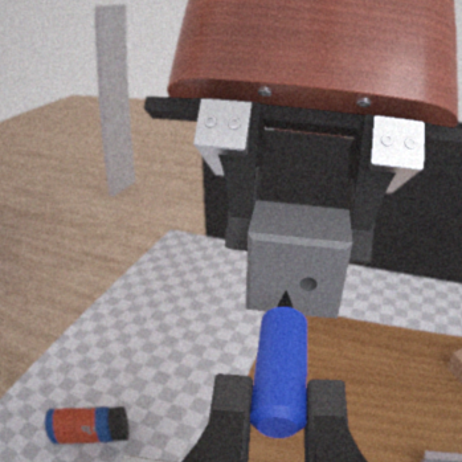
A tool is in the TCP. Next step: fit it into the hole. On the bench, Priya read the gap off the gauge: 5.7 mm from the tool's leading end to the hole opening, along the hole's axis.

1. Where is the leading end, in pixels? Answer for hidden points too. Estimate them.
[286, 291]

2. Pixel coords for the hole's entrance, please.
[308, 284]

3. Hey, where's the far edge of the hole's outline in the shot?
[307, 290]

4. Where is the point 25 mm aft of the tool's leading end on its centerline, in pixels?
[282, 349]

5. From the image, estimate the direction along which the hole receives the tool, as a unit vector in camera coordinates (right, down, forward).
[0.03, -0.49, 0.87]

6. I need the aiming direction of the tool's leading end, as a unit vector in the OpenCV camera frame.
[0.01, -0.49, 0.87]

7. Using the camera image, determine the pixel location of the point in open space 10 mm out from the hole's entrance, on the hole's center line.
[307, 304]

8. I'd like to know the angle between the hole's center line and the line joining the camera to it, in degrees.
39

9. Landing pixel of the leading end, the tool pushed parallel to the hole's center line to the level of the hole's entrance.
[287, 280]

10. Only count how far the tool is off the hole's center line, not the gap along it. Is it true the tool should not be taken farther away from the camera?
No

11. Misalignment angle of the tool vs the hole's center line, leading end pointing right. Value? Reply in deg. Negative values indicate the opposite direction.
-1

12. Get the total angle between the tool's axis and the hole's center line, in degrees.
1
